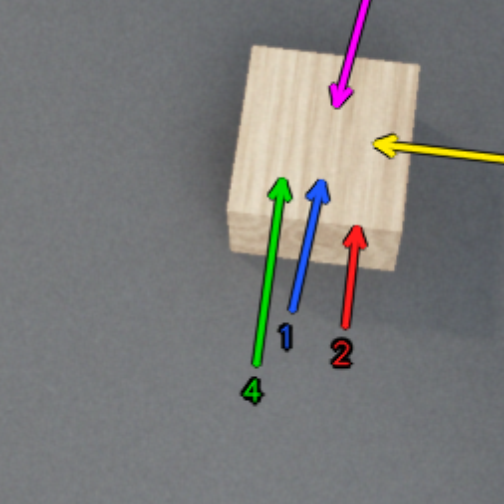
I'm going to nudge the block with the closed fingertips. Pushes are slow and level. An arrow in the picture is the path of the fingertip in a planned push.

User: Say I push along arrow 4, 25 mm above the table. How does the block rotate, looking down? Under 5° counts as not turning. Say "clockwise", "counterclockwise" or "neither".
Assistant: clockwise
